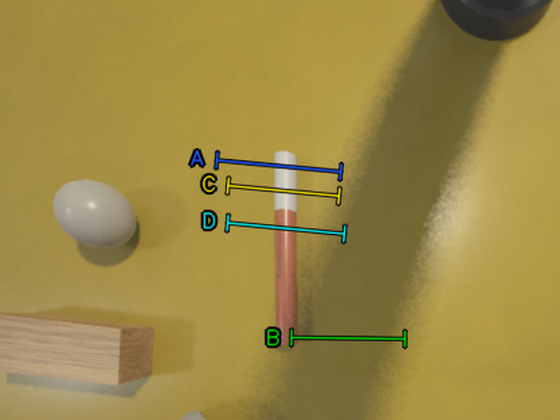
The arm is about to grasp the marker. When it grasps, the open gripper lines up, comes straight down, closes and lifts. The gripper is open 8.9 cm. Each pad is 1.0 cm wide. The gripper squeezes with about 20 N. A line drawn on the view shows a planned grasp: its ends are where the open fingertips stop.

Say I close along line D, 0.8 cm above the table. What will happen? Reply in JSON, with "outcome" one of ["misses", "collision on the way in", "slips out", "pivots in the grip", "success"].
{"outcome": "success"}
